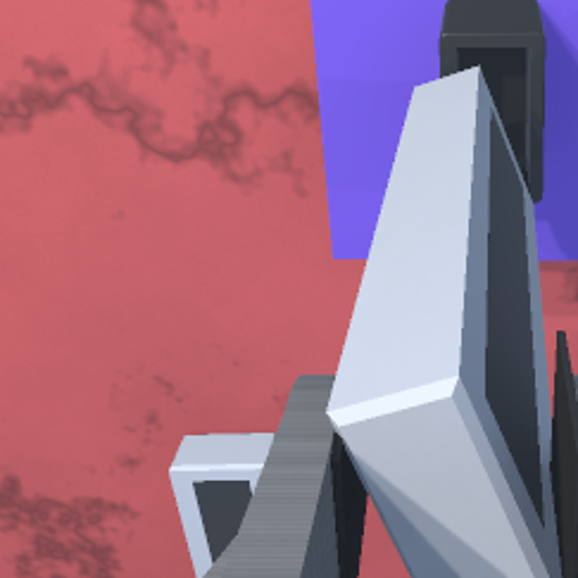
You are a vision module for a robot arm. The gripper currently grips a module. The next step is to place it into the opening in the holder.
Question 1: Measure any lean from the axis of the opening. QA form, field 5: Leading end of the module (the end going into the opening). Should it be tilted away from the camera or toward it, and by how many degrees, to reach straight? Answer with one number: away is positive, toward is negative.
-2.6°

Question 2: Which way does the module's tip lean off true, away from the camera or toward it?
Away

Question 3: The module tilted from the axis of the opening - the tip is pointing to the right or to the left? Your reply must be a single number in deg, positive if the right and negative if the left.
0.7
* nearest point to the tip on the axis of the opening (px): (492, 144)
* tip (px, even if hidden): (475, 144)

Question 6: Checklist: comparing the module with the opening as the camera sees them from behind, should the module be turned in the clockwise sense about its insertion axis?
Yes

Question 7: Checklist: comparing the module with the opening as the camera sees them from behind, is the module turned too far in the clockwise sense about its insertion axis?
No

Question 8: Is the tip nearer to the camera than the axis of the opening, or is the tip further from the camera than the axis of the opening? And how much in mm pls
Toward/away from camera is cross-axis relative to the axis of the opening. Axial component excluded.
0.2 mm further

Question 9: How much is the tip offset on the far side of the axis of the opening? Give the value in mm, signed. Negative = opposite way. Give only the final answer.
0.2

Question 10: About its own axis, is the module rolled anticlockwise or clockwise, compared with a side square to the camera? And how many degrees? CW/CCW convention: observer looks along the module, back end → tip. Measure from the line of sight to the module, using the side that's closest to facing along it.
23.5 deg anticlockwise
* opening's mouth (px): (492, 122)

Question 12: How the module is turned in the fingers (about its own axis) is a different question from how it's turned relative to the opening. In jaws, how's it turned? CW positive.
-20.6°
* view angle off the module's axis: 26.6 deg
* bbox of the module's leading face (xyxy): [421, 70, 526, 215]
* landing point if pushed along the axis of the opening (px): (475, 123)
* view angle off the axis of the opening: 27.5 deg

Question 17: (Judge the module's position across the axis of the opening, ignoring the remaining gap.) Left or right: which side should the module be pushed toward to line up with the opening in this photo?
right
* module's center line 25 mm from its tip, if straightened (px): (472, 226)
